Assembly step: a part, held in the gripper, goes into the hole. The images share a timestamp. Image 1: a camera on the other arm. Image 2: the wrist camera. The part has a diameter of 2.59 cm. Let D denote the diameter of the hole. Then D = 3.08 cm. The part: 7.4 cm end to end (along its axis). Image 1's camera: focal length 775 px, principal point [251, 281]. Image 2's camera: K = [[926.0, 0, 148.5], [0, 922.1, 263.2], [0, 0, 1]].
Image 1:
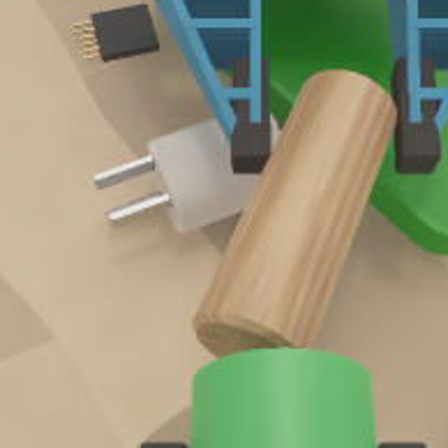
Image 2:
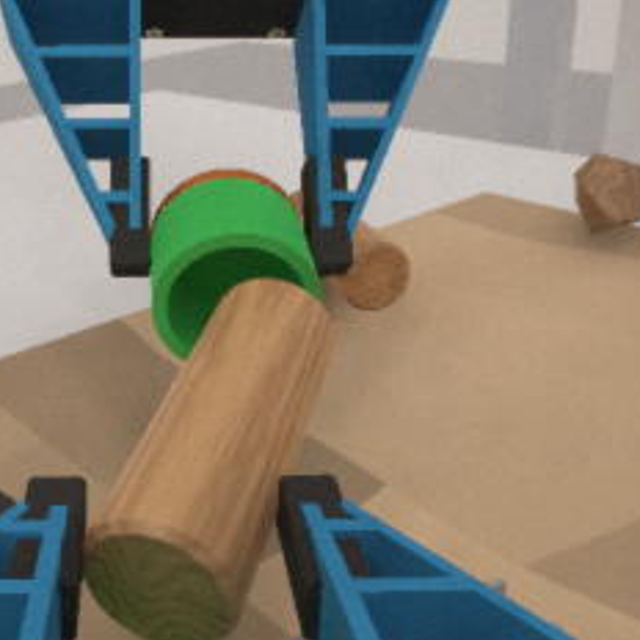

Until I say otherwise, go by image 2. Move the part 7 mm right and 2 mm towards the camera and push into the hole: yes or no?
No. That move goes the wrong way. Swing the part's back end 21 deg right and 5 deg away from the camera, pivoting on its tip. Shift the part 7 mm left and 2 mm towards the camera. Then push it straight in.
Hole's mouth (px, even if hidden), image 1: [281, 384]
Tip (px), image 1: [245, 351]
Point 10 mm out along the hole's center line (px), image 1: [280, 341]
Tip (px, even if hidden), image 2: [275, 328]
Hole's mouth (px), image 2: [236, 307]
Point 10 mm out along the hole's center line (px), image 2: [240, 333]
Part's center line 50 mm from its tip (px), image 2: [203, 485]
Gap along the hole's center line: 8 mm
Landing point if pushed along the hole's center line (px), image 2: [271, 307]
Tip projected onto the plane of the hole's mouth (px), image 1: [244, 385]
